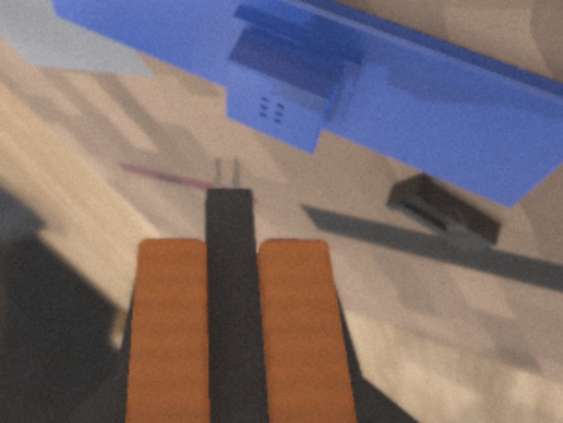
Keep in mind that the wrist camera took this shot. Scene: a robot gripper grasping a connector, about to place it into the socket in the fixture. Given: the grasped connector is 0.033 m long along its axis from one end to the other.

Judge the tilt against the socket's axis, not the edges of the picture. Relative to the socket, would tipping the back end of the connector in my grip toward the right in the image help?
No
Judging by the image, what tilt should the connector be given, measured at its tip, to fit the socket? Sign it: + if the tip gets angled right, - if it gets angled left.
25°
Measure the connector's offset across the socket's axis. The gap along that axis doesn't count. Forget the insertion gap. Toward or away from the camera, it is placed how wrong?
Too much toward the camera
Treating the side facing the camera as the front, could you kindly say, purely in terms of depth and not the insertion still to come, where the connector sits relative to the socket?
In front of it
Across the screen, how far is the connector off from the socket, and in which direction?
2.1 mm to the left
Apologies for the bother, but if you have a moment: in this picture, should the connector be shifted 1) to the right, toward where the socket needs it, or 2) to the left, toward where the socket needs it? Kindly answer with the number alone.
1
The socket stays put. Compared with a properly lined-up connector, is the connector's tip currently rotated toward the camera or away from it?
The tip is rotated 16° away from the camera.
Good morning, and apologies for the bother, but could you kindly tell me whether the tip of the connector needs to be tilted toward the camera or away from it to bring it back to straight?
Toward
